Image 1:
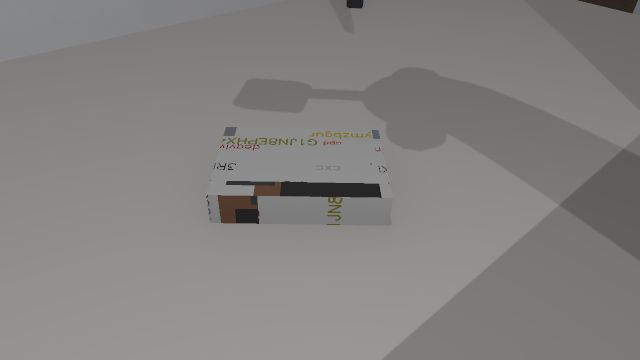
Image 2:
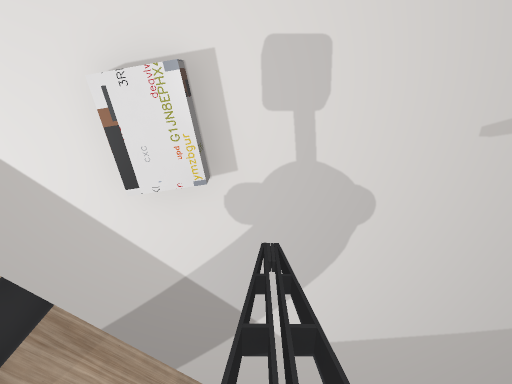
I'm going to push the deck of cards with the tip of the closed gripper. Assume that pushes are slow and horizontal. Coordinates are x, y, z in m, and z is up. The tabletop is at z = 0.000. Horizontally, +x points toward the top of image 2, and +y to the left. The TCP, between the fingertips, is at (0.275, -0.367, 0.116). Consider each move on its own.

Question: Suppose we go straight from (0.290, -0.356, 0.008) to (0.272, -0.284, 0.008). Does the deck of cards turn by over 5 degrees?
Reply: Yes.

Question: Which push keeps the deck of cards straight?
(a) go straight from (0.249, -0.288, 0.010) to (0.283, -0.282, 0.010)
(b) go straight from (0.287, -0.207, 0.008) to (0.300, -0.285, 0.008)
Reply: (a)

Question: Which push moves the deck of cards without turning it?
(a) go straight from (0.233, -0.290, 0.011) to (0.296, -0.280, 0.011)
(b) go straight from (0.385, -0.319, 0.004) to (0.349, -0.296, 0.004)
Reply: (a)

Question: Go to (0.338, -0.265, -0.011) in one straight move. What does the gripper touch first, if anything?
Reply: The deck of cards

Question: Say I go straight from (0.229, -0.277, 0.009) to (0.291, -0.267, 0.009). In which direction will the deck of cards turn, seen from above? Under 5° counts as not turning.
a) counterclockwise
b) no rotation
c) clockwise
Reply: c

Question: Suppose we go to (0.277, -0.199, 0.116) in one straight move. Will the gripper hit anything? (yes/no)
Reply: no

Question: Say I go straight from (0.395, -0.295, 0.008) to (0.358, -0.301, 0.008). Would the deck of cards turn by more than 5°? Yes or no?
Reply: Yes

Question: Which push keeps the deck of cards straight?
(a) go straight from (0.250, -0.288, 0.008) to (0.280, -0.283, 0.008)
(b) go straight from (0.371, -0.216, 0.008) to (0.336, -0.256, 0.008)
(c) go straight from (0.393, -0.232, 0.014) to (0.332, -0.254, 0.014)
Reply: (a)

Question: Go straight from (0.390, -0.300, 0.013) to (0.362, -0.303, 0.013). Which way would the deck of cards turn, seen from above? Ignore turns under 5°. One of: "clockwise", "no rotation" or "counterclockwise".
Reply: clockwise

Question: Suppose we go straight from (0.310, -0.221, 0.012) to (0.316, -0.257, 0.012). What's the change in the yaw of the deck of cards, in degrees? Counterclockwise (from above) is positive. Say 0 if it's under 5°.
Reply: 0

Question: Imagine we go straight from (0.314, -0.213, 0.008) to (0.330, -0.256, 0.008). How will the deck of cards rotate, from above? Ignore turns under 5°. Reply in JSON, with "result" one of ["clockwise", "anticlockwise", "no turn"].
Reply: {"result": "clockwise"}

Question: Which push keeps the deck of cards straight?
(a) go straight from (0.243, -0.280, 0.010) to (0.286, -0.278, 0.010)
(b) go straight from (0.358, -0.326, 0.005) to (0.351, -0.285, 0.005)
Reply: (a)
